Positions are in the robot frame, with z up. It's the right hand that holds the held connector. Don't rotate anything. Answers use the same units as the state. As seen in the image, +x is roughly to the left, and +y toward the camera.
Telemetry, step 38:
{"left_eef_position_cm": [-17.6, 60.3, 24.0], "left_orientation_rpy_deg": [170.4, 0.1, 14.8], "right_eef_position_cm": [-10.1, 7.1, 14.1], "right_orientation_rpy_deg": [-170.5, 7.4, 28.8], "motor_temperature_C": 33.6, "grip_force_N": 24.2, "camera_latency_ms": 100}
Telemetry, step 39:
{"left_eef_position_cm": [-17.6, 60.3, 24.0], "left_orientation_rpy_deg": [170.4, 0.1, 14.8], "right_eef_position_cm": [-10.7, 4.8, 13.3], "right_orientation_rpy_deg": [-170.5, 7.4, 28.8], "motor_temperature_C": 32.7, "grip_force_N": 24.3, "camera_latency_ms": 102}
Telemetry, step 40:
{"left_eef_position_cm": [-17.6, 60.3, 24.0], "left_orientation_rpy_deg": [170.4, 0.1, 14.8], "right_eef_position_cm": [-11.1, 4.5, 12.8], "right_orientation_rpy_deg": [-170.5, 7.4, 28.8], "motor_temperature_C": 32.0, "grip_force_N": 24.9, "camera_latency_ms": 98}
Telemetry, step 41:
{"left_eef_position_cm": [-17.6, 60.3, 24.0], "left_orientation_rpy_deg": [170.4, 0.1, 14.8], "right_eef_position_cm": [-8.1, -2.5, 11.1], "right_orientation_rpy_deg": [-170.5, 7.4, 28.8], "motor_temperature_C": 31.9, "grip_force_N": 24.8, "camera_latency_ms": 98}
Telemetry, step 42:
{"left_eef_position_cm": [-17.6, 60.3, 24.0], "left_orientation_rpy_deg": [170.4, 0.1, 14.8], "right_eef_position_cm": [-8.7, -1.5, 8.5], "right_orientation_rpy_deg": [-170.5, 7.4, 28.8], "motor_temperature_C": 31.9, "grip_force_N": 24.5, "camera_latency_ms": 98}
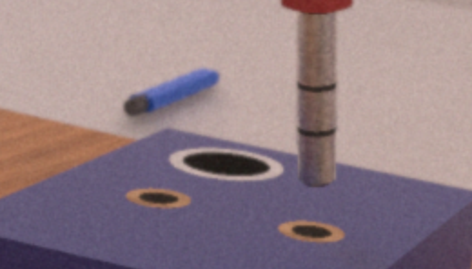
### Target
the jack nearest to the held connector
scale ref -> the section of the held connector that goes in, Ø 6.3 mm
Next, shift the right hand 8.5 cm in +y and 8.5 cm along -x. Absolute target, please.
[-17.2, 7.0, 8.5]

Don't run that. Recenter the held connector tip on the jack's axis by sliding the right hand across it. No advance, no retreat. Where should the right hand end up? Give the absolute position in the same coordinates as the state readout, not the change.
[-8.7, -1.7, 8.5]
